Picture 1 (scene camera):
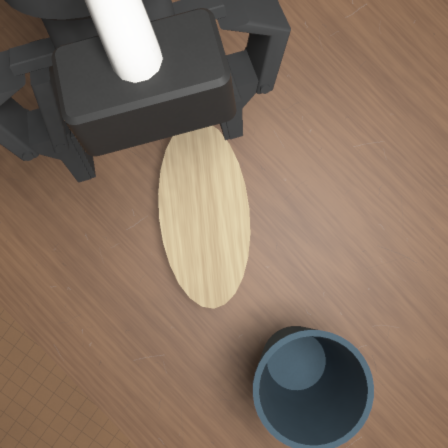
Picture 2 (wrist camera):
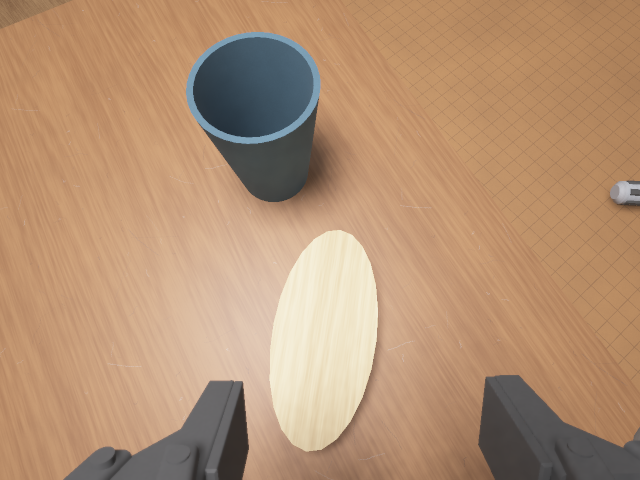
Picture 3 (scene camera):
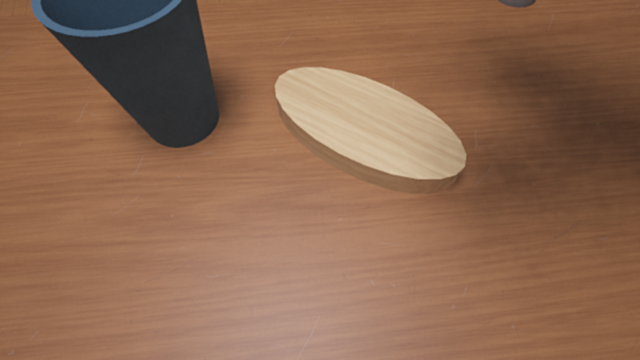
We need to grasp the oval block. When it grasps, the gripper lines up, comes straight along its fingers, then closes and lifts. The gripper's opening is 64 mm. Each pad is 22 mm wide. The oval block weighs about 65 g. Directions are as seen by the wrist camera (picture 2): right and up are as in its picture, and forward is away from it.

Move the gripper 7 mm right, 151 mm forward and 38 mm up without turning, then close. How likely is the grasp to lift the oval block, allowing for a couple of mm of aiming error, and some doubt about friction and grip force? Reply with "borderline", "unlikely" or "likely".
unlikely

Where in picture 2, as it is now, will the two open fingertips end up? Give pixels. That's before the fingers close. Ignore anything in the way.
(300, 255) and (399, 253)

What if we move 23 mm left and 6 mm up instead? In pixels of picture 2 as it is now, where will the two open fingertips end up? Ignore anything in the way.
(163, 392) and (397, 388)

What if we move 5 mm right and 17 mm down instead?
(266, 475) and (501, 471)

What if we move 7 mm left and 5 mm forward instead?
(224, 408) and (449, 403)
